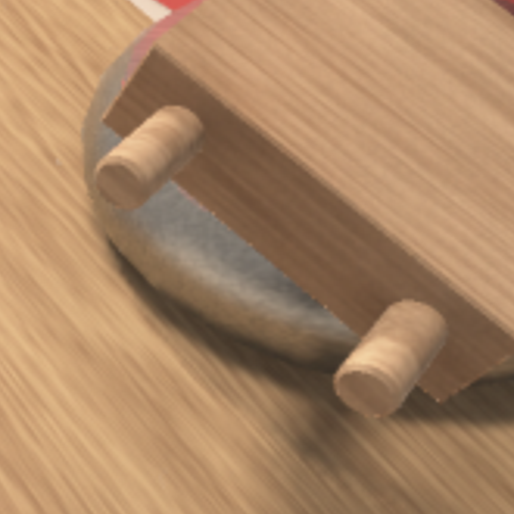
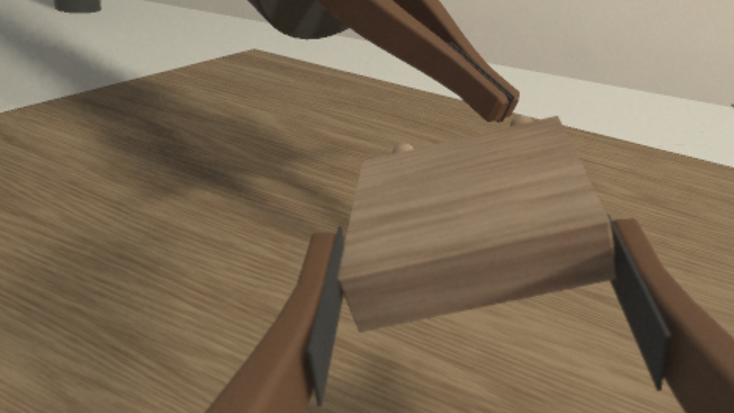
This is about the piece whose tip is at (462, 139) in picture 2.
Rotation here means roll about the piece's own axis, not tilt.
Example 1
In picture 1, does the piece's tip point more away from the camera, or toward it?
toward
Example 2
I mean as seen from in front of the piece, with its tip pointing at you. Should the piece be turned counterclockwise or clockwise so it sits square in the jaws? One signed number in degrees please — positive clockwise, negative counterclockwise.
-12
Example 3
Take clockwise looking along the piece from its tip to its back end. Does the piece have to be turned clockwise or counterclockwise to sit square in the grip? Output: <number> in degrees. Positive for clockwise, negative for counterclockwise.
-12
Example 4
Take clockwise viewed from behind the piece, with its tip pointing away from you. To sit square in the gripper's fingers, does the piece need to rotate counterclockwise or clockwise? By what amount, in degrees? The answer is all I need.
clockwise, 12 degrees
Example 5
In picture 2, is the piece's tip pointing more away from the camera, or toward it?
away
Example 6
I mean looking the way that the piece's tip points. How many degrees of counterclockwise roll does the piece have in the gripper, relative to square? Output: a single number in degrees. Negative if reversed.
12
